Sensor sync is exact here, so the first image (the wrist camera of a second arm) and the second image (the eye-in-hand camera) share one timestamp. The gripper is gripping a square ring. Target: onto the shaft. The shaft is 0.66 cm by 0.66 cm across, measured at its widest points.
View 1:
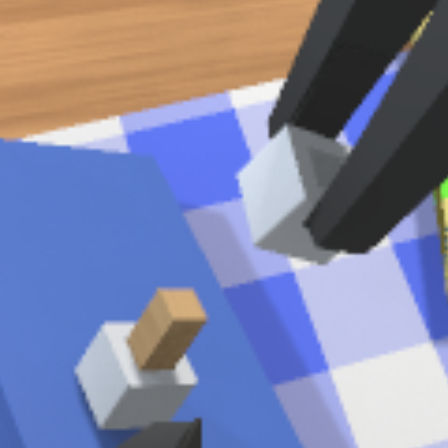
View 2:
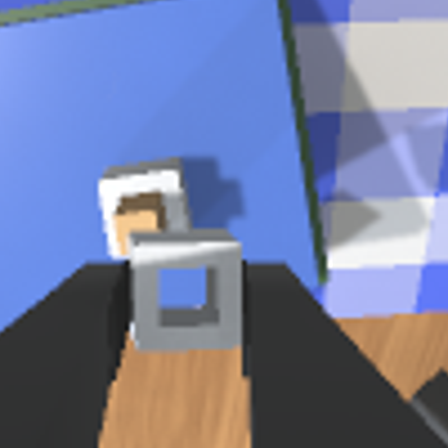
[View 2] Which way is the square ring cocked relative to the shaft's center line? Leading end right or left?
Left
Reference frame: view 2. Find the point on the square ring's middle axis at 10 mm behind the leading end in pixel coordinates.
(186, 293)
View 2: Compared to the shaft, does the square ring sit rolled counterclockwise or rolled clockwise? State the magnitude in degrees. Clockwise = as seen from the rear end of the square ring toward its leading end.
8° clockwise
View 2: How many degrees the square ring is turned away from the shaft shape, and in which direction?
8° clockwise
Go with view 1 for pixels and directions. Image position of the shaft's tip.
(183, 303)
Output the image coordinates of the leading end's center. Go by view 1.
(280, 220)
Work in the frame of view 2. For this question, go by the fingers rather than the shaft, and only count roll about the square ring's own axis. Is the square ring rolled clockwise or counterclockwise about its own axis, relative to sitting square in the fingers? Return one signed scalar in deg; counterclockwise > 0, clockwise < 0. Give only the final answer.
0
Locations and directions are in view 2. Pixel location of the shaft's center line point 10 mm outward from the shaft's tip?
(131, 249)
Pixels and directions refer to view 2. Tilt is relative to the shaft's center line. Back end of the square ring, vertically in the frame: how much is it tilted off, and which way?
6°, up
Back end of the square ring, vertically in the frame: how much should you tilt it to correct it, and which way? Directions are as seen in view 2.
6°, down
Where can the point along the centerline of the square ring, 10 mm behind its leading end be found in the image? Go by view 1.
(322, 182)
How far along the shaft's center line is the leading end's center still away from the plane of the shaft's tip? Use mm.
27.8 mm
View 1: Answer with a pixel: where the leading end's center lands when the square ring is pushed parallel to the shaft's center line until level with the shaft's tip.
(197, 340)
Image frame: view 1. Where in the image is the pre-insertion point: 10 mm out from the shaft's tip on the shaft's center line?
(210, 262)
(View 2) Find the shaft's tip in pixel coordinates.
(137, 233)
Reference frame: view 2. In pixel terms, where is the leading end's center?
(178, 279)
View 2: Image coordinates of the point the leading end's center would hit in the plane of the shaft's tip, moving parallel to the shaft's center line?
(187, 230)
